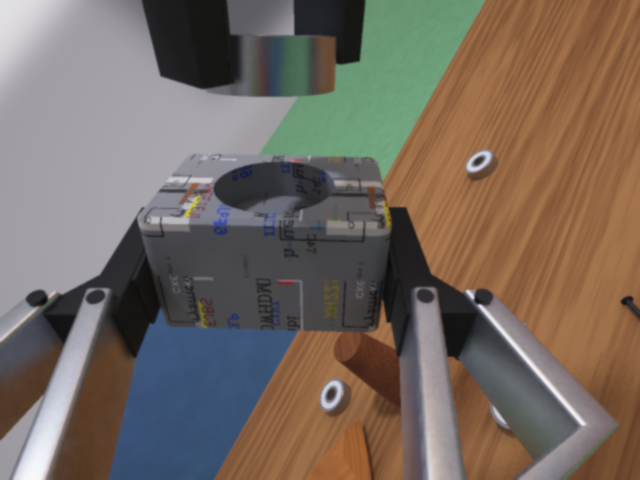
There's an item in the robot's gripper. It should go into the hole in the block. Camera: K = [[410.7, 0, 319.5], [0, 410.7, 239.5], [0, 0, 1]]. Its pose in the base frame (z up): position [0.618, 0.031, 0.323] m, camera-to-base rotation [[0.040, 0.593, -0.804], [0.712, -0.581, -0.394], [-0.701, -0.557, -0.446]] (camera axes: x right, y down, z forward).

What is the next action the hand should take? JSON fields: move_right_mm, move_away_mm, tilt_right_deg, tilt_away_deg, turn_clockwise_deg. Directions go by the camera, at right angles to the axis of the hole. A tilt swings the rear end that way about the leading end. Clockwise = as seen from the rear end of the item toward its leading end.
{"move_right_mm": 0.0, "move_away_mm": -2.3, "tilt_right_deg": -1, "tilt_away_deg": -6, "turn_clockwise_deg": 0}

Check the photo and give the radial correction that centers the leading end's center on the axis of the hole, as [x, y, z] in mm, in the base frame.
[2.3, 0.2, 0.0]

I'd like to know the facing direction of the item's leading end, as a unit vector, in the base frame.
[0.18, -0.71, -0.69]

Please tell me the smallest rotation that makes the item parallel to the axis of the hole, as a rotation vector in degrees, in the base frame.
[1, 4, -4]
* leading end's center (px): (269, 88)
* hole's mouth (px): (274, 184)
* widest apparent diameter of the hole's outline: 121 px
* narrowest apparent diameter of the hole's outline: 51 px
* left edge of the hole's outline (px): (213, 186)
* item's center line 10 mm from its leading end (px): (268, 49)
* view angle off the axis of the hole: 65 degrees
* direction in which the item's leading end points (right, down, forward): [-0.02, 0.90, 0.44]

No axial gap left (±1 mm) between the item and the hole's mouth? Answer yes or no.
no
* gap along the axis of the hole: 28.5 mm
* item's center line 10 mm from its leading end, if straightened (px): (267, 50)
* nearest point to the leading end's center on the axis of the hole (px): (269, 90)
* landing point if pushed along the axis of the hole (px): (274, 181)
